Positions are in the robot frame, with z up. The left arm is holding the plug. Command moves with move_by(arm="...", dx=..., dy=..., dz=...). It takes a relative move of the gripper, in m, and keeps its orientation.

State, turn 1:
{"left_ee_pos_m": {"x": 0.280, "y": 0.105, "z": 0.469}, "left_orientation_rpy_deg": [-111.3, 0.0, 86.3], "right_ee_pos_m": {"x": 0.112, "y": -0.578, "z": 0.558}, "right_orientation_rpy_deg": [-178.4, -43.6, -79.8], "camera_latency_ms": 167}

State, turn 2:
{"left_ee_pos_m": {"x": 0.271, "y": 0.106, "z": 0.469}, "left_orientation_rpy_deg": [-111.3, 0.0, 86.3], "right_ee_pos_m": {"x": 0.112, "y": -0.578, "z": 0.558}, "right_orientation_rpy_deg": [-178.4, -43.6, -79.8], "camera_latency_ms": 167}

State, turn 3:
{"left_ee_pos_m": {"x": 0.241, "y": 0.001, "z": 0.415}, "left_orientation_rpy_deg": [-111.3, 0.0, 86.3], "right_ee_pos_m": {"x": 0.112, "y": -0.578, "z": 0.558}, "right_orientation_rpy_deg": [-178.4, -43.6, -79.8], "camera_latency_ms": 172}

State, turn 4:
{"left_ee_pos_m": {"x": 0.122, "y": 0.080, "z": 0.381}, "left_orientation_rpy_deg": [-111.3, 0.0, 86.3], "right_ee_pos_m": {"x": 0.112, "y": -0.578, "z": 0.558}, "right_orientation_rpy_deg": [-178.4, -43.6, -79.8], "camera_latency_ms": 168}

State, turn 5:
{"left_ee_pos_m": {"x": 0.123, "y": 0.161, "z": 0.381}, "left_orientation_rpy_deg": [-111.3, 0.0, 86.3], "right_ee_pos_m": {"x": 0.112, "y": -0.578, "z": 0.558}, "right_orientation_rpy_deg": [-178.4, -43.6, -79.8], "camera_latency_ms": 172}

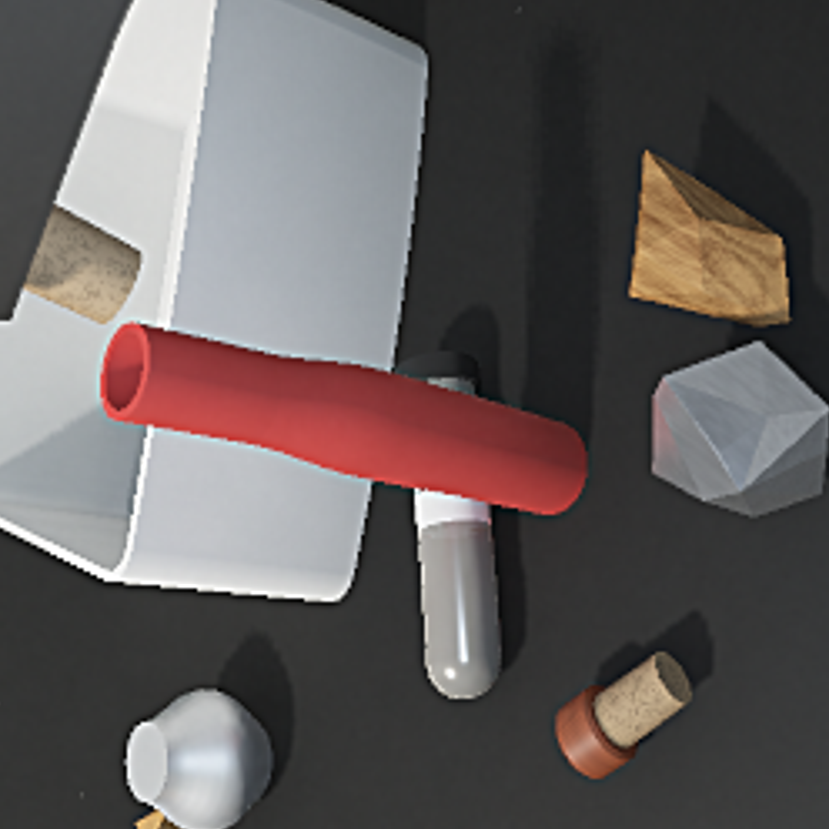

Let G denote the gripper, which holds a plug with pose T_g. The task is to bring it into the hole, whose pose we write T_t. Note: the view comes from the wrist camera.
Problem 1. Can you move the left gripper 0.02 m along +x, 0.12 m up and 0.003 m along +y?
move_by(arm="left", dx=0.020, dy=0.003, dz=0.120)
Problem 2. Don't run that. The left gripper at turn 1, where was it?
{"x": 0.280, "y": 0.105, "z": 0.469}
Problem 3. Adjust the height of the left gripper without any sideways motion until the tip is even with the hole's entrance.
move_by(arm="left", dx=0.000, dy=0.000, dz=-0.015)
